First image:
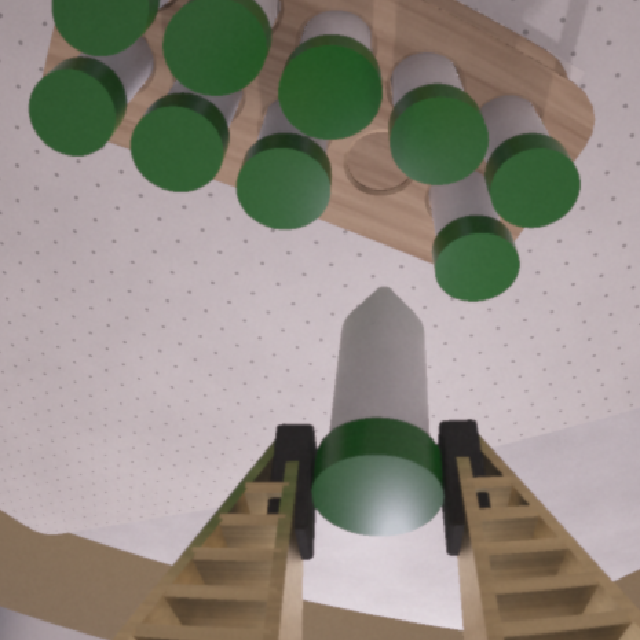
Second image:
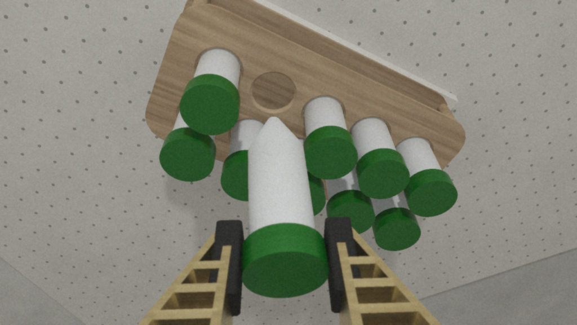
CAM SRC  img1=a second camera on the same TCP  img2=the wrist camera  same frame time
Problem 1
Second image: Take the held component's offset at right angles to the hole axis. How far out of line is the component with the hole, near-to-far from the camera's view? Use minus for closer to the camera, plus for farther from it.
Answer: -10.9 mm
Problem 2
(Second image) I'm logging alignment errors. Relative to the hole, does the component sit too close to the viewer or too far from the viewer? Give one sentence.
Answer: It sits too close to the viewer.
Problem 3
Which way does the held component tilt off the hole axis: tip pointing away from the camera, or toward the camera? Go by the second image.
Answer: Toward
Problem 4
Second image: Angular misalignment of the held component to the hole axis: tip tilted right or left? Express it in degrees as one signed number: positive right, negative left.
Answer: -3
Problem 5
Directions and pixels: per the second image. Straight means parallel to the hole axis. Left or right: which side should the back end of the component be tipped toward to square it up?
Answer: Left
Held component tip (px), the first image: (384,294)
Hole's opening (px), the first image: (381,163)
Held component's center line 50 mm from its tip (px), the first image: (378,476)
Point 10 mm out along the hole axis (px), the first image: (382,183)
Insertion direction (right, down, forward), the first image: [-0.03, -0.69, 0.73]
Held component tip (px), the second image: (273,121)
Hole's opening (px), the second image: (273,93)
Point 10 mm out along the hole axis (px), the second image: (273,105)
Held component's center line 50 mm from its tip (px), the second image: (284,259)
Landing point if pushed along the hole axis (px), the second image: (273,68)
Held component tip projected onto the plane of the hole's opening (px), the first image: (379,200)
